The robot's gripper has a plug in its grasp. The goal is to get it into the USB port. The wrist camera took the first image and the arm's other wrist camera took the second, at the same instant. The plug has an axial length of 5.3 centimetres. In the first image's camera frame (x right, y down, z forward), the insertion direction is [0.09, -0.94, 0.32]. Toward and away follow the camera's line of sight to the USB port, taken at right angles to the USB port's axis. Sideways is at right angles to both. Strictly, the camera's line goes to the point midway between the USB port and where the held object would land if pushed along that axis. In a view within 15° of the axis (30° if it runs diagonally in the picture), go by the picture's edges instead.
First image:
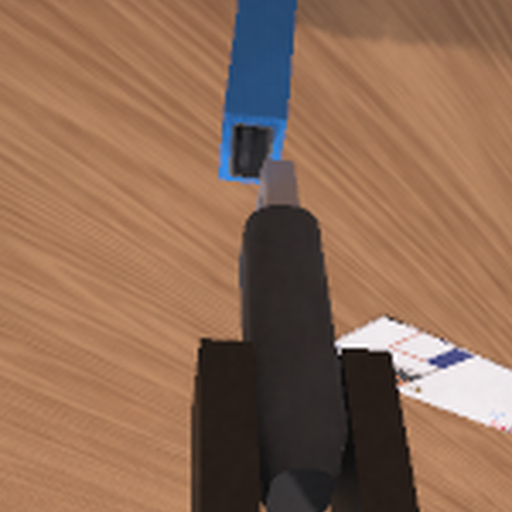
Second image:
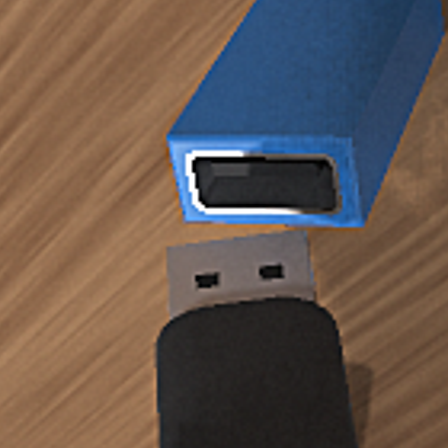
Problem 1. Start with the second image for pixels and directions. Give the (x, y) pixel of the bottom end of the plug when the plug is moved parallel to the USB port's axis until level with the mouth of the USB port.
[257, 219]
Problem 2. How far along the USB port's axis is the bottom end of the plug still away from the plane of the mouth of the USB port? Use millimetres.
5.9 mm
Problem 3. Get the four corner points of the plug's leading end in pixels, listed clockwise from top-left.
[165, 245], [305, 226], [310, 267], [173, 285]
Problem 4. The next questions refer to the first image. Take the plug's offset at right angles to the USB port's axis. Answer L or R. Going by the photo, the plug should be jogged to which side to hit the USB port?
L
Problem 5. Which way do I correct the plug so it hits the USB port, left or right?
left
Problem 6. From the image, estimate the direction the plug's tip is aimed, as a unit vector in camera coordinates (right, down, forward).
[-0.03, -0.79, 0.61]
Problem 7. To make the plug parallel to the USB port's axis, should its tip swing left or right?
right
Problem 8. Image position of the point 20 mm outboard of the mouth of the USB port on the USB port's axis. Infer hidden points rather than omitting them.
[239, 268]
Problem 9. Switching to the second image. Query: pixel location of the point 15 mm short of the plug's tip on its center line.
[250, 371]
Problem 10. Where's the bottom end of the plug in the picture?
[238, 256]
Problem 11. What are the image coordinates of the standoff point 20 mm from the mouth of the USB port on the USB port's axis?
[193, 315]
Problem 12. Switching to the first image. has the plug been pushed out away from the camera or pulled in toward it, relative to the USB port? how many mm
pushed out away from the camera, 1.3 mm
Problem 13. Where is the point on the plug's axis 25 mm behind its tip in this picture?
[284, 310]
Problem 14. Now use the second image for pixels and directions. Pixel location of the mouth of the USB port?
[263, 183]
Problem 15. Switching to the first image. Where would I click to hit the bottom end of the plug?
[273, 192]
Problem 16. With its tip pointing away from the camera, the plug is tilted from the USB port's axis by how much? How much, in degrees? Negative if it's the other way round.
19.2
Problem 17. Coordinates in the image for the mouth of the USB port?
[251, 152]
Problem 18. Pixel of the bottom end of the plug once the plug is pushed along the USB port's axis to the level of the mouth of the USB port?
[276, 160]
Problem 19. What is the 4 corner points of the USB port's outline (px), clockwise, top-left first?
[235, 124], [272, 128], [265, 178], [231, 175]
